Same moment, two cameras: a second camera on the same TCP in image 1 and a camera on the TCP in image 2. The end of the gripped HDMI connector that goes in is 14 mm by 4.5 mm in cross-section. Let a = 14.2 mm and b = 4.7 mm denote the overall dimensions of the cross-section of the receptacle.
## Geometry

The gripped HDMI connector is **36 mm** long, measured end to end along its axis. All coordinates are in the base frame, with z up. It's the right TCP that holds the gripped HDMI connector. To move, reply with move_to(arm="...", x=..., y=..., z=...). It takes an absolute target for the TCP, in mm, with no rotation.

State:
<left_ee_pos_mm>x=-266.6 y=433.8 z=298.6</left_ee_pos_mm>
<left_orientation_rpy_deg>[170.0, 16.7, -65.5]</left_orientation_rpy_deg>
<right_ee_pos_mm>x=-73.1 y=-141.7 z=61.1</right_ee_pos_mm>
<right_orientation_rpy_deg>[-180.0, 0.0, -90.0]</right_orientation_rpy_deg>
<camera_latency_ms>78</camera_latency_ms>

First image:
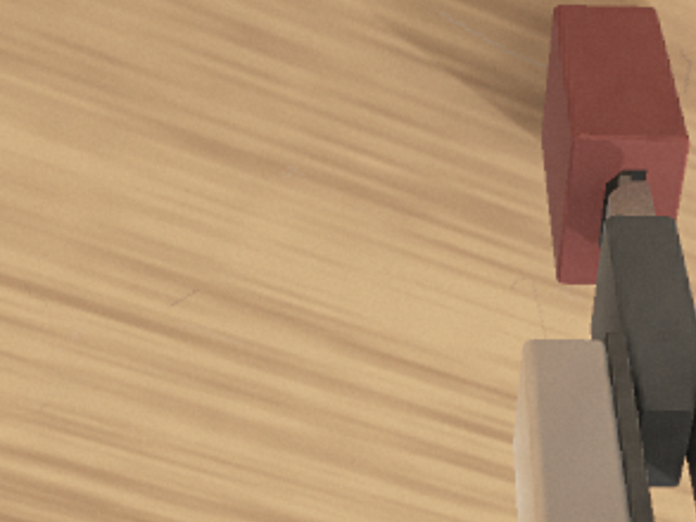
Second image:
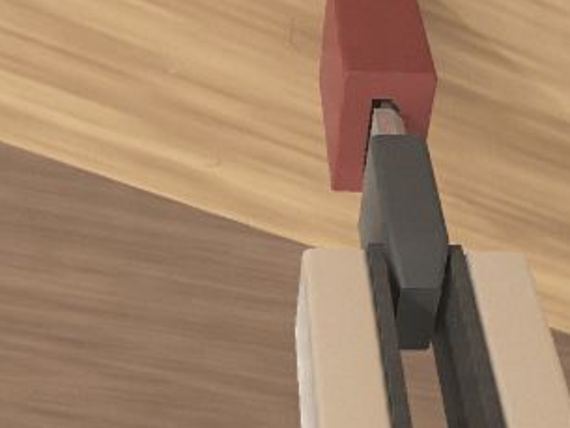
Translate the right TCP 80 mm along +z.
move_to(arm="right", x=-73.1, y=-141.7, z=141.1)
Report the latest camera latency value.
78 ms
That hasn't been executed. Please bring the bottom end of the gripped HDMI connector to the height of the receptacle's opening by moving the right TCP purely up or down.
move_to(arm="right", x=-73.1, y=-141.7, z=59.2)
